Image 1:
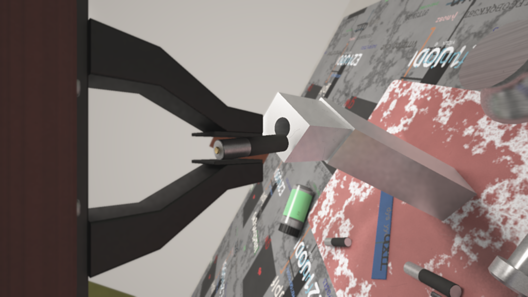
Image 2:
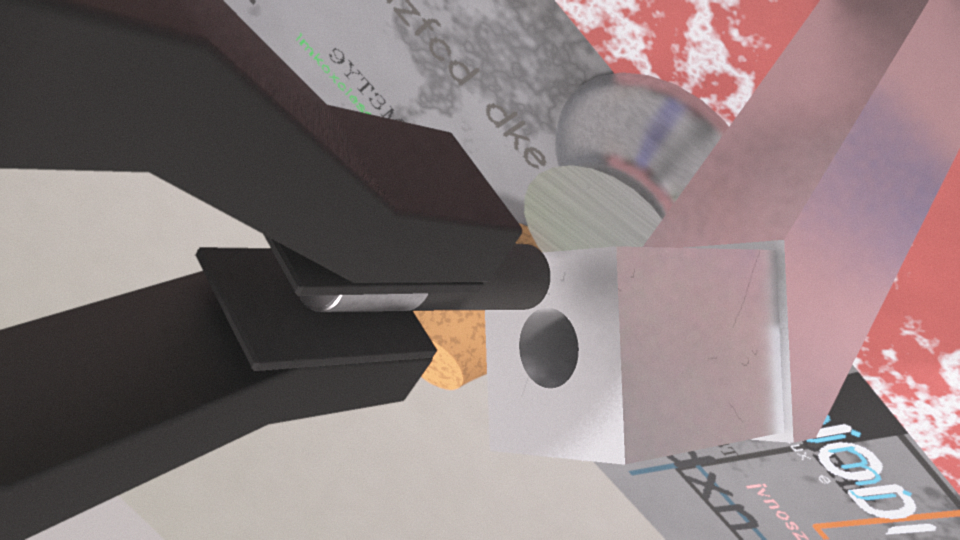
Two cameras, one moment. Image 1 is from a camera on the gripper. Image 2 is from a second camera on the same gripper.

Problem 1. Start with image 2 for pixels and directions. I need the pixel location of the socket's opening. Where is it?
(548, 347)
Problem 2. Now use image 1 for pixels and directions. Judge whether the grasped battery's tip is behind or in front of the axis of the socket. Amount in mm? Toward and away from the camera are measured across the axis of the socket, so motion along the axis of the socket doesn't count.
In front, 8 mm
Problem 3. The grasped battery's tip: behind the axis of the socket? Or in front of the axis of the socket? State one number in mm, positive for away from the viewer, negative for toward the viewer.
-8
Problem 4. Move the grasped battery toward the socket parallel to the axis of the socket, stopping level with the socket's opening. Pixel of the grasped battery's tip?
(290, 142)
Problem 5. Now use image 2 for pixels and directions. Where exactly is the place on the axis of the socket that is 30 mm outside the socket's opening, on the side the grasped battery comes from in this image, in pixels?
(408, 358)
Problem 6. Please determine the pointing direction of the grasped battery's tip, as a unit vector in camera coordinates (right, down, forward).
[0.64, 0.02, 0.77]
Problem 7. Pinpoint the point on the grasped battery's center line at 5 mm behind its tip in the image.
(506, 276)
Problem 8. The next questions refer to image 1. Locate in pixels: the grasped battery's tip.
(282, 142)
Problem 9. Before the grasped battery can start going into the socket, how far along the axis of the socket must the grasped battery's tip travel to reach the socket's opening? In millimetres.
7 mm
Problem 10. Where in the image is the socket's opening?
(282, 127)
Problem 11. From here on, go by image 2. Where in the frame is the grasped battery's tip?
(525, 276)
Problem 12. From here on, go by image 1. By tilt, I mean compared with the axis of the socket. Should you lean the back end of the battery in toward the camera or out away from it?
toward
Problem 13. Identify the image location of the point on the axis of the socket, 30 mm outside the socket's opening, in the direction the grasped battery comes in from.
(245, 125)
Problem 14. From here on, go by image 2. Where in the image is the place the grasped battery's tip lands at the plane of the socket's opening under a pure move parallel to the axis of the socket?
(555, 276)
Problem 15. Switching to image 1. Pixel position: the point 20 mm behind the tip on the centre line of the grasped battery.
(256, 145)
